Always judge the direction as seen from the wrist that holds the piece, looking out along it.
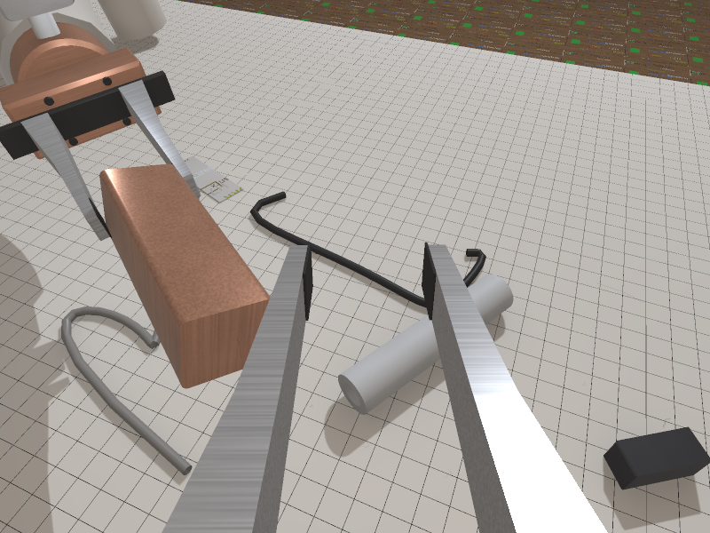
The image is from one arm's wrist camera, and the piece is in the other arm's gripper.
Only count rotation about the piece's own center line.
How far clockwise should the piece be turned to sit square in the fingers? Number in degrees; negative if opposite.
19.7

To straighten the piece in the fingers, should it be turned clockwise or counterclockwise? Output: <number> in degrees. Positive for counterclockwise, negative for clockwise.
-19.7
